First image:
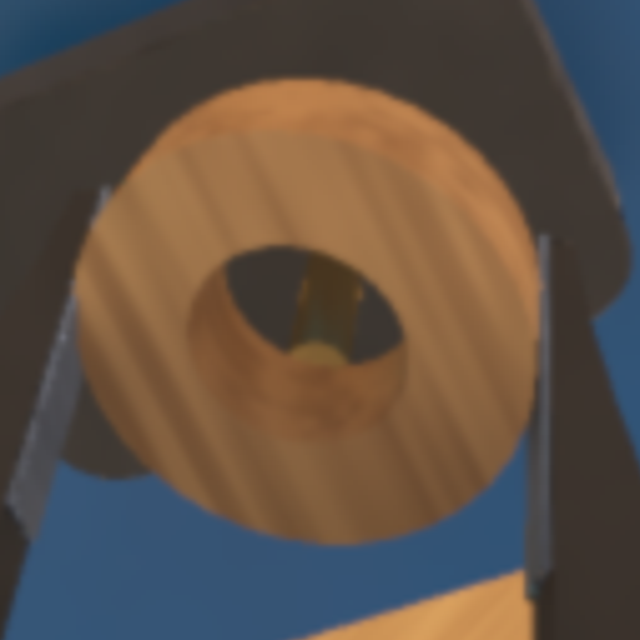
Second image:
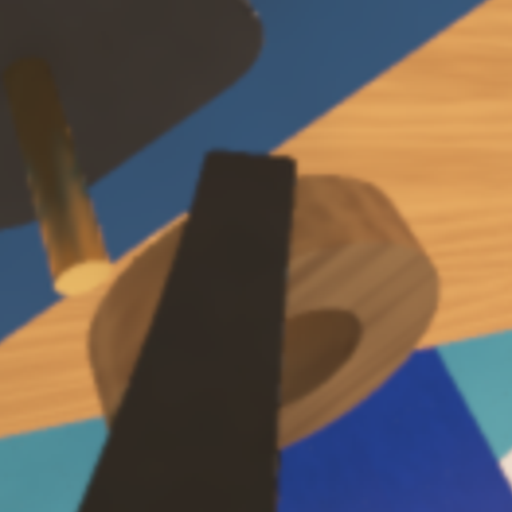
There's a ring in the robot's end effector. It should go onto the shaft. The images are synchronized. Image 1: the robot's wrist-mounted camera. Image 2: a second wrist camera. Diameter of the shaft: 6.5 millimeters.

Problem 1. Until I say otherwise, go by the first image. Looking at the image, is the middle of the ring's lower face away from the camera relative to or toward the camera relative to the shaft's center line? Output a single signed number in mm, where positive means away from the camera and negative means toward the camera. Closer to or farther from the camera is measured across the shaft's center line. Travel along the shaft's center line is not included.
-17
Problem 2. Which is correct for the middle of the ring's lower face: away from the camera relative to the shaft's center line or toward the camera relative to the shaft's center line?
toward
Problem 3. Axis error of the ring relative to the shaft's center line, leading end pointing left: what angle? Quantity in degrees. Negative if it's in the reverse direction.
-7
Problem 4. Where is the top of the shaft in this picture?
x=316, y=370
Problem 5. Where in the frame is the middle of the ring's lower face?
x=323, y=276
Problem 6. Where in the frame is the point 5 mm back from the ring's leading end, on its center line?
x=309, y=311
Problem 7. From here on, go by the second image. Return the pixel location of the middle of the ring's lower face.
x=253, y=292
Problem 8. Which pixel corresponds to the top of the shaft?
x=83, y=277
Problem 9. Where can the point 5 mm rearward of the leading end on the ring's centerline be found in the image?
x=270, y=329
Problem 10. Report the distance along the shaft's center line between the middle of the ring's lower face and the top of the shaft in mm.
9 mm
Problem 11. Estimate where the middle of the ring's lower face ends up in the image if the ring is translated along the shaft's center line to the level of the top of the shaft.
x=225, y=226
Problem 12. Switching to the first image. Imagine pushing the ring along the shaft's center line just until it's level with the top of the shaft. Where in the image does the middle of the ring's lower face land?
x=334, y=219
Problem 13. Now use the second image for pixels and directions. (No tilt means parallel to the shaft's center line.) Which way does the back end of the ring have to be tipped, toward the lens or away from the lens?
Away from the lens
